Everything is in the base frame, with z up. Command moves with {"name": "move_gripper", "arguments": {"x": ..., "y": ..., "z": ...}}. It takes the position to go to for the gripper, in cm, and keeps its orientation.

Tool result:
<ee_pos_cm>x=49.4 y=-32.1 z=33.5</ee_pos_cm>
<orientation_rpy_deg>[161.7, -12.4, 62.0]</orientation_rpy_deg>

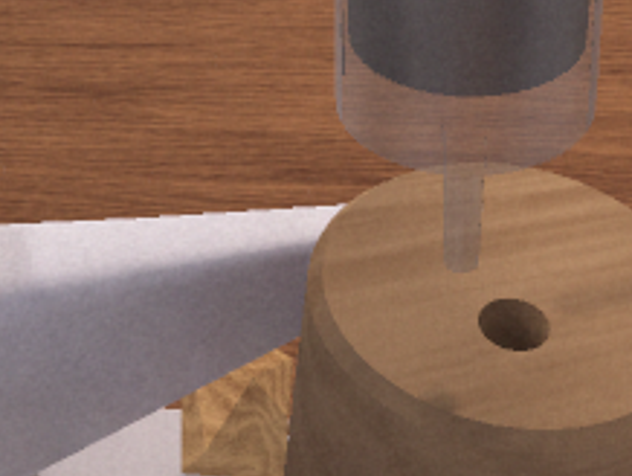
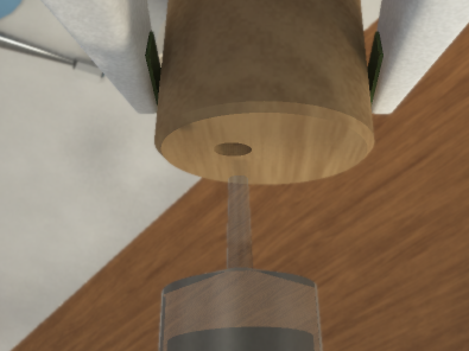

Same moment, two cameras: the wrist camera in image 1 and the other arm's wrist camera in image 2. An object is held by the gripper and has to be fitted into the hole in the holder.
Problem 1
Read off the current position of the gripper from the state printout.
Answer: x=49.4 y=-32.1 z=33.5

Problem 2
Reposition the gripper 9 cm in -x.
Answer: {"name": "move_gripper", "arguments": {"x": 40.4, "y": -32.1, "z": 33.5}}
